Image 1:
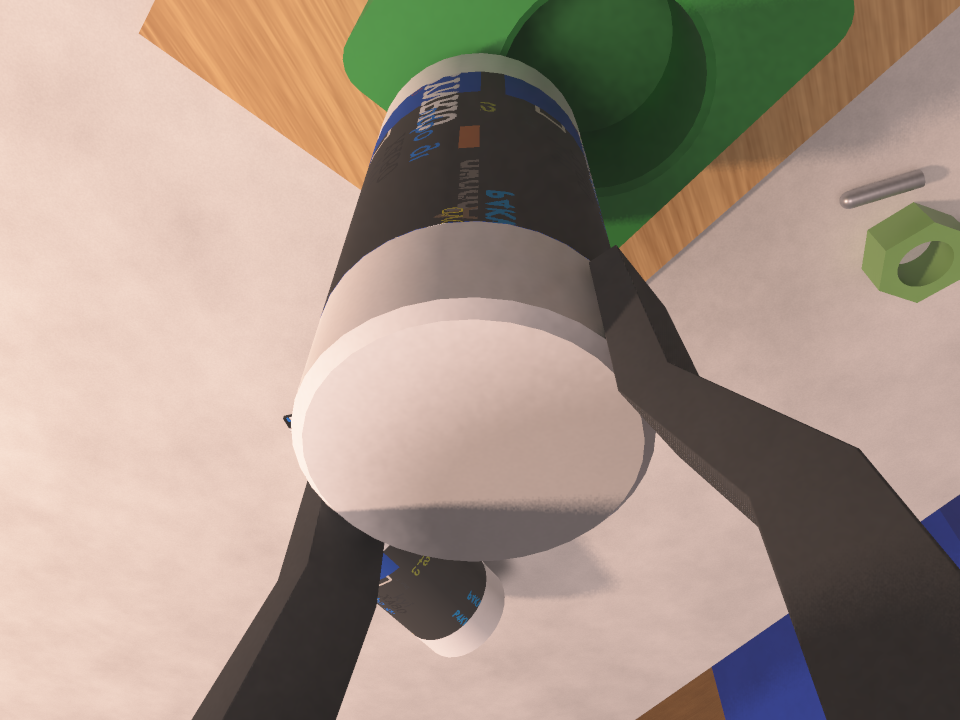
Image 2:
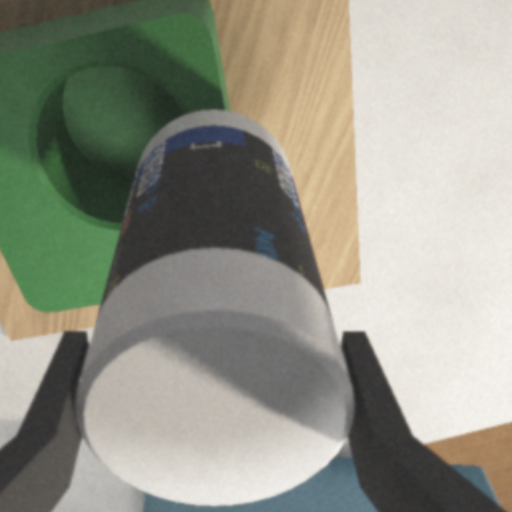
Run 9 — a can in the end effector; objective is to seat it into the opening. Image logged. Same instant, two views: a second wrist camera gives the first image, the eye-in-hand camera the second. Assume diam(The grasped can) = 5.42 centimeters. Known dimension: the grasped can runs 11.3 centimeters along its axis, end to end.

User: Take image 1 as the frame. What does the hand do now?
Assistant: Move the can 35.1 mm right and 6.4 mm closer to the camera. Then guide it straight in.
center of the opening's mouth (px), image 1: (603, 95)
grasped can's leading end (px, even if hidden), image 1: (479, 155)
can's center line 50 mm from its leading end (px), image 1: (477, 247)
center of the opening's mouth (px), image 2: (115, 153)
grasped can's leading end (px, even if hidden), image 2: (213, 188)
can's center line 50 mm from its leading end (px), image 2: (214, 262)
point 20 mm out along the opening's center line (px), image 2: (106, 176)
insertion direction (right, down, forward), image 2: [0.00, -0.63, 0.78]
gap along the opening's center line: 6.6 mm
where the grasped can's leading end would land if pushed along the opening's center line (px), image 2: (213, 180)
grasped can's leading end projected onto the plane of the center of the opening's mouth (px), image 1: (479, 146)
